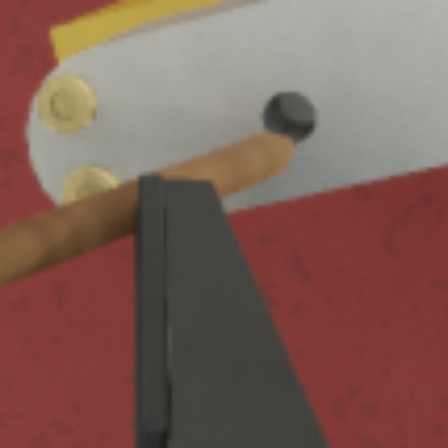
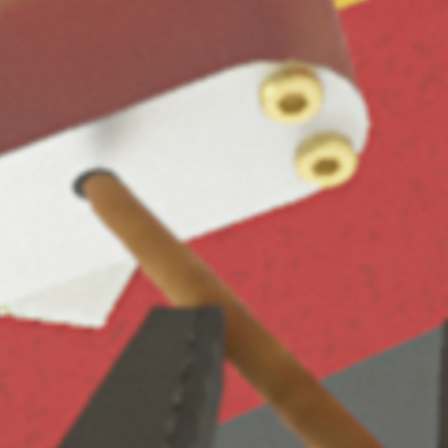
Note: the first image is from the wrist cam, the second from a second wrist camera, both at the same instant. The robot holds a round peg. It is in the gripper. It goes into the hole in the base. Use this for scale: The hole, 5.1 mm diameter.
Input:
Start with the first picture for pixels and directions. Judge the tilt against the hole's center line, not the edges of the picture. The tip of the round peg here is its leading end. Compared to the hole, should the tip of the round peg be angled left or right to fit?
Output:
Left.
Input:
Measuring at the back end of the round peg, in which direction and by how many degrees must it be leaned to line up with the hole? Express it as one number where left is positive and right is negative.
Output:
-26°
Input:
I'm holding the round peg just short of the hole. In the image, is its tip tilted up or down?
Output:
Up
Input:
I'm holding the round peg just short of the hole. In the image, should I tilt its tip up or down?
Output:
Down
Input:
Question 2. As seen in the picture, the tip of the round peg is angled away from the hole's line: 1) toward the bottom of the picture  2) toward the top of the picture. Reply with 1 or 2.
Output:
2
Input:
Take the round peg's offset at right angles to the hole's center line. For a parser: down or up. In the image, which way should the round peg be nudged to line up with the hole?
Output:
up
